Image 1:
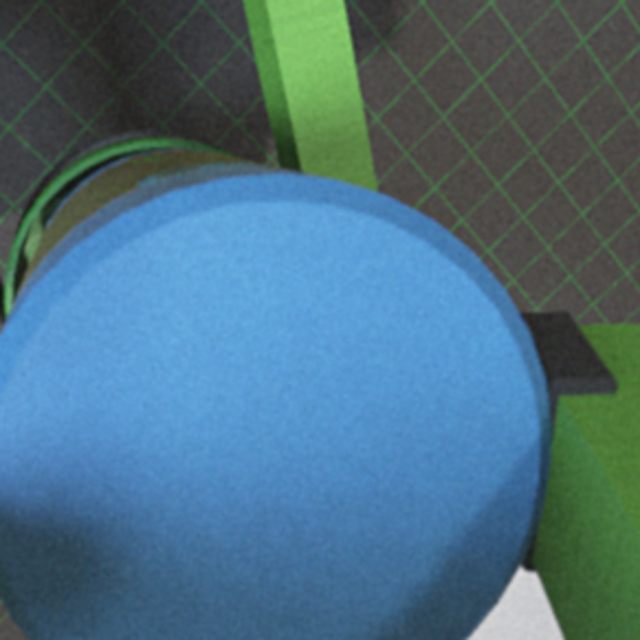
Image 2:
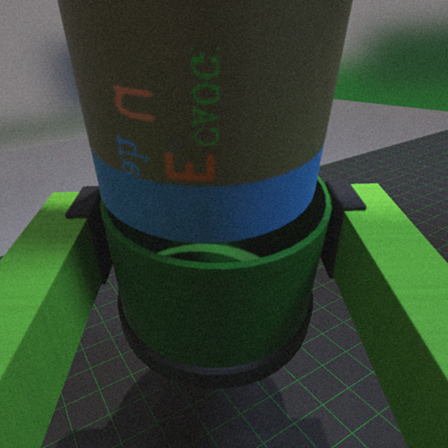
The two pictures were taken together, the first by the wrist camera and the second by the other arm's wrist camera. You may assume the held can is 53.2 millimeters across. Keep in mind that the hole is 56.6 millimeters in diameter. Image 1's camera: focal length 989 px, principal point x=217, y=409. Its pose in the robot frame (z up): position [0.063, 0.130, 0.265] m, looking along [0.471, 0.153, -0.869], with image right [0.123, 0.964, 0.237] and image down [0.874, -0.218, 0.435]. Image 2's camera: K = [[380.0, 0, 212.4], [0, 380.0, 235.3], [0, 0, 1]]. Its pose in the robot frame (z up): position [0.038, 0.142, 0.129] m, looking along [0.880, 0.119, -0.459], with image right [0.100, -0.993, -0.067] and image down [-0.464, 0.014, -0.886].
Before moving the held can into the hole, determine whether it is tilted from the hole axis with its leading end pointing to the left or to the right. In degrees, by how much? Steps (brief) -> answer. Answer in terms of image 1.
Leading end at x=176, y=297
50 mm back along its center line: x=207, y=358
If it were straight, that would be at x=207, y=358
The difference has a component of 0.3 px to the right
At about 7.31 px/mm, that's 0.3 / 7.31 = 0.0 mm
Its tail end leans asin(0.0 / 50) = 0° that way
Final answer: 0°
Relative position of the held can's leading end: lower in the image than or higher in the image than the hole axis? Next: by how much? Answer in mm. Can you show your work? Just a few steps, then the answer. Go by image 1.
Leading end at x=176, y=297, hole at x=165, y=302
Gap along the axis ≈ 2.9 mm
Pushed straight in, it lands at x=174, y=294
Its miss has a component of 7.8 px toward the top of the picture
Scale that way ≈ 5.3 px/mm
Offset = 7.8 / 5.3 = 1.5 mm
Final answer: 1.5 mm higher
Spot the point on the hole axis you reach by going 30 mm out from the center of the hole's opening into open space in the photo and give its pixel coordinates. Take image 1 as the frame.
x=179, y=335
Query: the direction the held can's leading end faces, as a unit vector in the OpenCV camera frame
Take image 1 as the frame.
[-0.13, -0.27, 0.95]
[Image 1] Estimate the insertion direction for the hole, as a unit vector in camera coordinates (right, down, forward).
[-0.12, -0.27, 0.95]
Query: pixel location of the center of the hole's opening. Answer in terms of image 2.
x=215, y=189
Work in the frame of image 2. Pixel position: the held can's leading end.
x=207, y=181
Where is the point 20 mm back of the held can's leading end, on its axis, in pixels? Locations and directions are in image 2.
x=206, y=103
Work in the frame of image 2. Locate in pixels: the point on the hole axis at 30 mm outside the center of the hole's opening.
x=216, y=68
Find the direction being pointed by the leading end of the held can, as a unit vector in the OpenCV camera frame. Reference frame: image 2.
[0.00, 0.78, 0.63]
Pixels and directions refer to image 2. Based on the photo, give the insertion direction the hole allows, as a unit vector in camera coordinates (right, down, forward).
[0.00, 0.78, 0.63]
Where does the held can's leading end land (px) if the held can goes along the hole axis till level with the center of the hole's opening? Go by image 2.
x=207, y=191
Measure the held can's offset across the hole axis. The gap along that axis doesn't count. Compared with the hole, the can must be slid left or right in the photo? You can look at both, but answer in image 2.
Right
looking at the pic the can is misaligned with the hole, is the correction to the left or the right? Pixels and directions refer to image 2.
to the right
